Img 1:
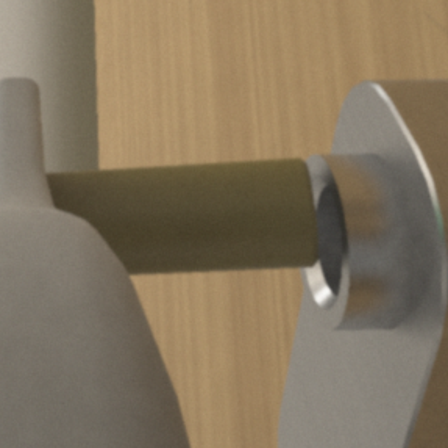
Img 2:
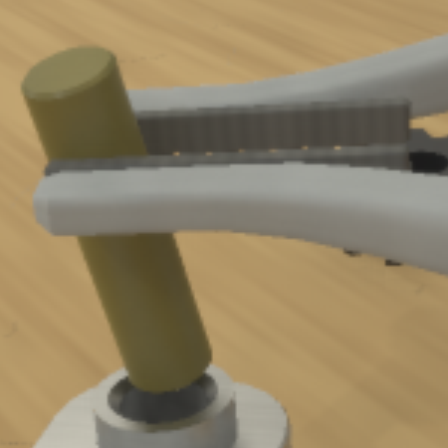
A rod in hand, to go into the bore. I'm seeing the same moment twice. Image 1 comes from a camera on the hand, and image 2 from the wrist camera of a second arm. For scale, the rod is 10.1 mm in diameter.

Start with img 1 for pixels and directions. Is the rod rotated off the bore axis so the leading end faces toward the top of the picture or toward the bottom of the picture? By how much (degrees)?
Up, 2 deg
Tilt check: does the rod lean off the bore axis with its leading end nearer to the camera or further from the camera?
Nearer
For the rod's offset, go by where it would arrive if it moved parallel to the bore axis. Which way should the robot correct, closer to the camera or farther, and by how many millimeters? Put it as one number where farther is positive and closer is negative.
+2.6 mm
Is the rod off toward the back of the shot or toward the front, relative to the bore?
Toward the front
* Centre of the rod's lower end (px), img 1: [311, 211]
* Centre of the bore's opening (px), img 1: [320, 240]
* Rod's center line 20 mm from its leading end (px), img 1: [101, 222]
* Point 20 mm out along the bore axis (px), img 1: [113, 243]
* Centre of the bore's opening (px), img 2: [162, 393]
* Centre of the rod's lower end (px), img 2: [171, 366]
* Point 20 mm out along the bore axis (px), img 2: [143, 234]
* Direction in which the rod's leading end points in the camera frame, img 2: [0.29, 0.76, 0.59]
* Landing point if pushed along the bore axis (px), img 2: [172, 377]
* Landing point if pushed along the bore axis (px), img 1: [325, 211]
